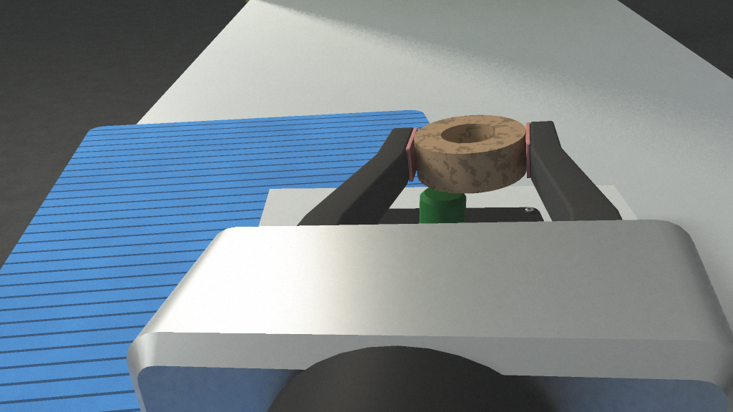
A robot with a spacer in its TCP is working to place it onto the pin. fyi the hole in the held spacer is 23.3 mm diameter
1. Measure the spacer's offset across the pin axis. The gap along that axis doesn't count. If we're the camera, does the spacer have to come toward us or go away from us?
away from us
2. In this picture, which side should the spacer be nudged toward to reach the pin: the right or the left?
It should be nudged toward the left.
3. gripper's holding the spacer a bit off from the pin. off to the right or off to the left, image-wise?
to the right
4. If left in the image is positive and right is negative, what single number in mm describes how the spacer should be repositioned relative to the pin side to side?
+12 mm
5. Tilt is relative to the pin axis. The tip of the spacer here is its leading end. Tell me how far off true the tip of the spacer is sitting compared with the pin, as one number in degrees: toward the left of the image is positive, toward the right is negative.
-6°
